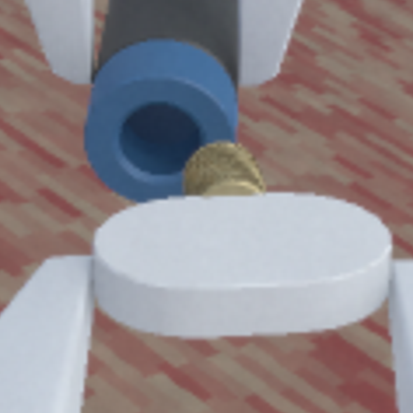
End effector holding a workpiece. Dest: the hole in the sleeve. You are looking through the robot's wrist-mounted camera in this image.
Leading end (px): (221, 176)
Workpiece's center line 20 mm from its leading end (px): (238, 246)
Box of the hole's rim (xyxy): [118, 107, 200, 178]
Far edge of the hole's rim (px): (157, 178)
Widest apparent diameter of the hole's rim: 82 px
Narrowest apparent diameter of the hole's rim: 71 px
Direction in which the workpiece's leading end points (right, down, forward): [-0.11, -0.47, 0.87]
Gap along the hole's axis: 9.4 mm
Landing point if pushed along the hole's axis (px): (222, 138)
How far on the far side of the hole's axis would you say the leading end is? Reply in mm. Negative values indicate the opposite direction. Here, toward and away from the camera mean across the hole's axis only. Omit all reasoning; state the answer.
-1.5
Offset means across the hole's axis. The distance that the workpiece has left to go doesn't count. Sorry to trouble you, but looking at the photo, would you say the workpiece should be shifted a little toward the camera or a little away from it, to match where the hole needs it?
away
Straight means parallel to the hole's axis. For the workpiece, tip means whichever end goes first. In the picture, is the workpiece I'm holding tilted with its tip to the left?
Yes
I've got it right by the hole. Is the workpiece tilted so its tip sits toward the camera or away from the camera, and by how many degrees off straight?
Tip away from the camera, 8.8°
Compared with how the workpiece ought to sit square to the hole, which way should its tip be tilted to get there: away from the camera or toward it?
Toward it
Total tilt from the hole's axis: 10.7°
